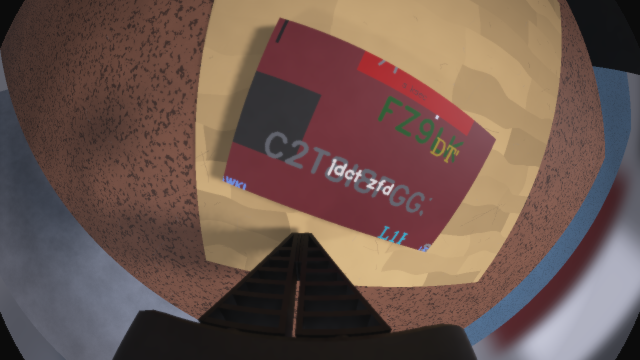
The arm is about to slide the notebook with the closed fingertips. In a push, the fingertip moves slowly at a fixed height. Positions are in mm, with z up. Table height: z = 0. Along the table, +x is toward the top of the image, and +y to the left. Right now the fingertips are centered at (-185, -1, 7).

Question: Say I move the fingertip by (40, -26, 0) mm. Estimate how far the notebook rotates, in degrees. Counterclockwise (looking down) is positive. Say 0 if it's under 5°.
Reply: 0
